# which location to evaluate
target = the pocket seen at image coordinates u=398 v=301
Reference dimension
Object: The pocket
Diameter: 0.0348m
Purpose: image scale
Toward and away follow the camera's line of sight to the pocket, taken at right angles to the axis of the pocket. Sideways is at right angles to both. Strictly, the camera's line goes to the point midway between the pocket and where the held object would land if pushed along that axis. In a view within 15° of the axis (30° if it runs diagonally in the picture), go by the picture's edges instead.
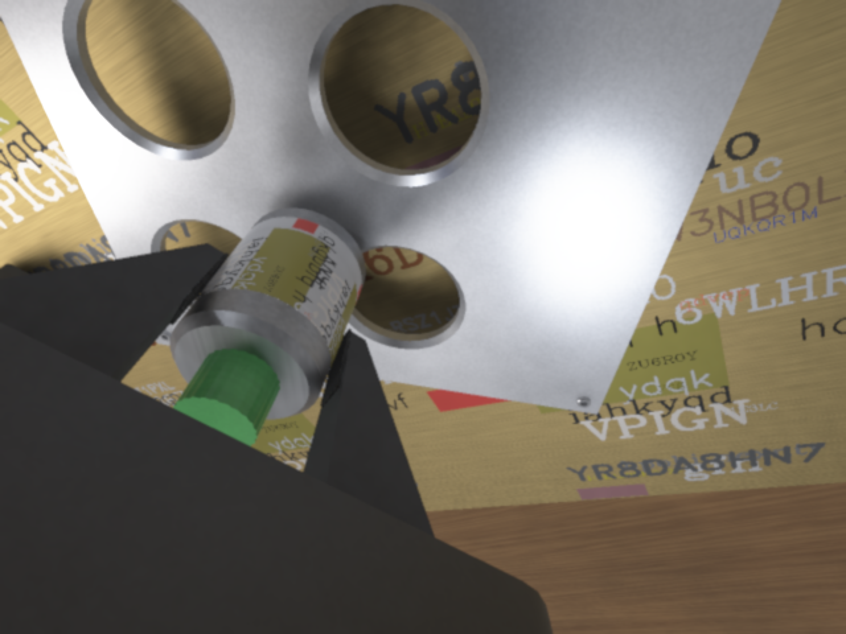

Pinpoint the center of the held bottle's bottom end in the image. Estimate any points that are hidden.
x=309, y=257
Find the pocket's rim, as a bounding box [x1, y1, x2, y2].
[338, 251, 459, 345]
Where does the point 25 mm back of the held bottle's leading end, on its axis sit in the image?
x=274, y=319
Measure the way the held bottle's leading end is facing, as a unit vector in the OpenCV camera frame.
[0.14, -0.65, 0.75]
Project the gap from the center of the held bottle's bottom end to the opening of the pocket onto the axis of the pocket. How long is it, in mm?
3.3 mm
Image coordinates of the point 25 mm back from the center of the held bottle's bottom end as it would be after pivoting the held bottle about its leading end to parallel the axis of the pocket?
x=271, y=321
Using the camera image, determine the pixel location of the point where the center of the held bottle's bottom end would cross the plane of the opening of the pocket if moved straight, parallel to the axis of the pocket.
x=313, y=250
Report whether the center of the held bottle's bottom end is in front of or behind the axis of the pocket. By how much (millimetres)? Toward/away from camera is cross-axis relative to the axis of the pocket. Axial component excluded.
4.4 mm in front
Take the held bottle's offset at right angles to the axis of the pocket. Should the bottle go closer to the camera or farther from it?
Farther
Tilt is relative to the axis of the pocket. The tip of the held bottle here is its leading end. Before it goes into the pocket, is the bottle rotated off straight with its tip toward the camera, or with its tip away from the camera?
It's rotated with its tip away from the camera.
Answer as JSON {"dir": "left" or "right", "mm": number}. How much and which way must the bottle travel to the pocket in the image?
{"dir": "right", "mm": 26.9}
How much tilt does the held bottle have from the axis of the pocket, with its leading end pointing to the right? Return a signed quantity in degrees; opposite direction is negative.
-1
